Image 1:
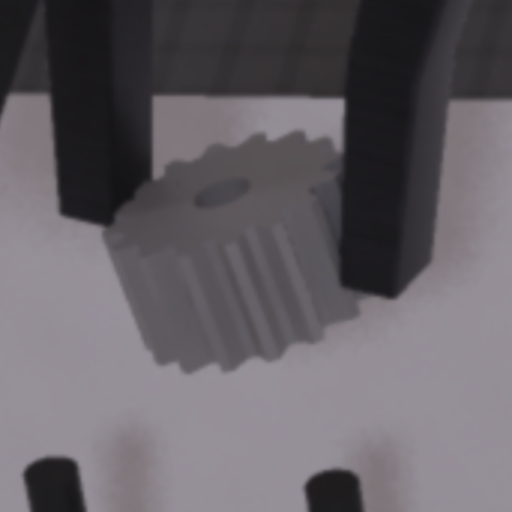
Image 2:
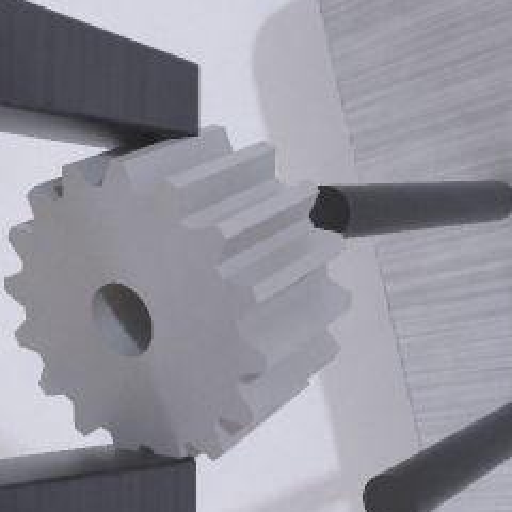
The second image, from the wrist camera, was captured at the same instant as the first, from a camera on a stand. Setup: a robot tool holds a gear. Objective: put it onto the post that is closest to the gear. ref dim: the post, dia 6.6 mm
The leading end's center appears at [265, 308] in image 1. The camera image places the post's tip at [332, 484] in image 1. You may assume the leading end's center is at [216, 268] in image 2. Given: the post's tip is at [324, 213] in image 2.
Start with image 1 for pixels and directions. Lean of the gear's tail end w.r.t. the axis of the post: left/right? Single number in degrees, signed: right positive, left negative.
-11
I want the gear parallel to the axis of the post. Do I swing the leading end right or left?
Left
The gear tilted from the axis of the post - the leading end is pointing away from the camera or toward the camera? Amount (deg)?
Toward, 7°
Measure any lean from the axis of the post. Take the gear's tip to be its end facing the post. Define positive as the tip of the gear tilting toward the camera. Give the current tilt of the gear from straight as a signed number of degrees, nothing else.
7
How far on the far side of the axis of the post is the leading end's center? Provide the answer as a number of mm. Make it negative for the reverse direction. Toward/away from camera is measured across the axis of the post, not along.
1.4
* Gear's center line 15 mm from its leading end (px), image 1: [222, 194]
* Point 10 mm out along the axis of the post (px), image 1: [321, 413]
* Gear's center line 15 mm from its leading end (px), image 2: [122, 319]
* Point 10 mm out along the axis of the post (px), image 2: [280, 216]
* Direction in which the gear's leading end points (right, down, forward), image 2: [0.64, -0.30, 0.71]
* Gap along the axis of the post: 24.5 mm
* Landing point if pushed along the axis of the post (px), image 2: [334, 251]
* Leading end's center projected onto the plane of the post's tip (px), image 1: [292, 484]
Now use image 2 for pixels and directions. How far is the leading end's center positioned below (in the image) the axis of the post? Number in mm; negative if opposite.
4.6
